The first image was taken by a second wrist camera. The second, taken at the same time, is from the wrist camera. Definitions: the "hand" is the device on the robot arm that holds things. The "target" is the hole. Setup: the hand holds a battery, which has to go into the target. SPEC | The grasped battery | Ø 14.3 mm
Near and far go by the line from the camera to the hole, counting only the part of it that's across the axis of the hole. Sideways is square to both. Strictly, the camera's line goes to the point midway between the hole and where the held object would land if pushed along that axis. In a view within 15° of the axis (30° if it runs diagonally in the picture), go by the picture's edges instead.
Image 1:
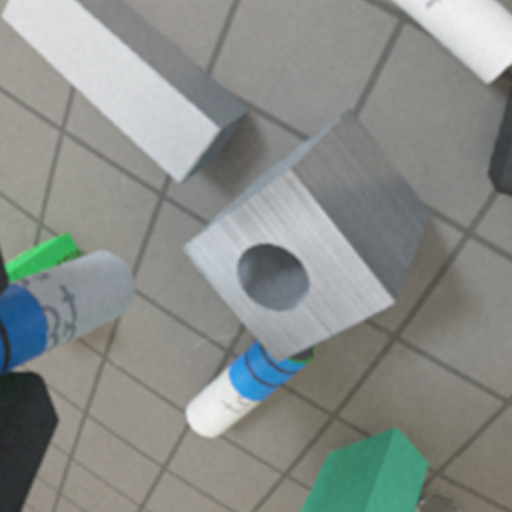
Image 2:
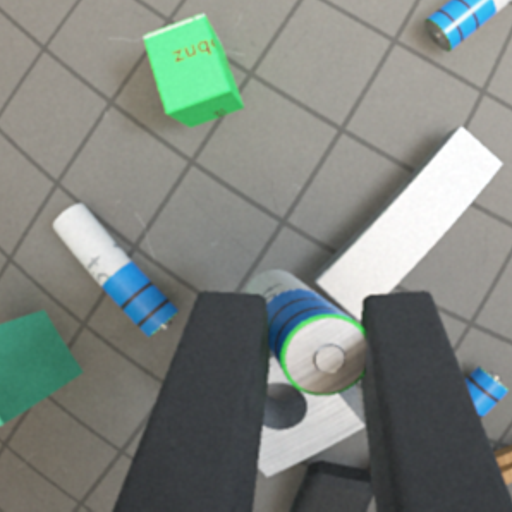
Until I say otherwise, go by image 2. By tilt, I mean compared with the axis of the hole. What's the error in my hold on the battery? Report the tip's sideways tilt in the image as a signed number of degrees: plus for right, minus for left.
-13.2°
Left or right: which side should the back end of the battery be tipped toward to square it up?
Left
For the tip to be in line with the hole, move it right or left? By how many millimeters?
Right, 7.6 mm
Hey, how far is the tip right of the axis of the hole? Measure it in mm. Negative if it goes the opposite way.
-7.6
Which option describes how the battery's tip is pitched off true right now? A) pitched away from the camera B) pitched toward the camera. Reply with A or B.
A
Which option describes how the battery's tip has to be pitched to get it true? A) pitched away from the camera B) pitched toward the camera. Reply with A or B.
B
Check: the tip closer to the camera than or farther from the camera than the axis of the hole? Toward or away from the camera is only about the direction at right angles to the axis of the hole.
Closer
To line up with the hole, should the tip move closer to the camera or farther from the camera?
Farther
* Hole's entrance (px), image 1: (272, 278)
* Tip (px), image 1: (108, 283)
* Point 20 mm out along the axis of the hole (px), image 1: (228, 334)
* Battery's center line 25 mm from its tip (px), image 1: (26, 318)
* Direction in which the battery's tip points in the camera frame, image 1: [0.42, -0.09, 0.90]
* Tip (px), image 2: (274, 297)
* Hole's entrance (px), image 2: (278, 406)
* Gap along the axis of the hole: 8.3 mm
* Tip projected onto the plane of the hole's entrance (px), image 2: (276, 291)
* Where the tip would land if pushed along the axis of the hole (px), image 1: (130, 265)
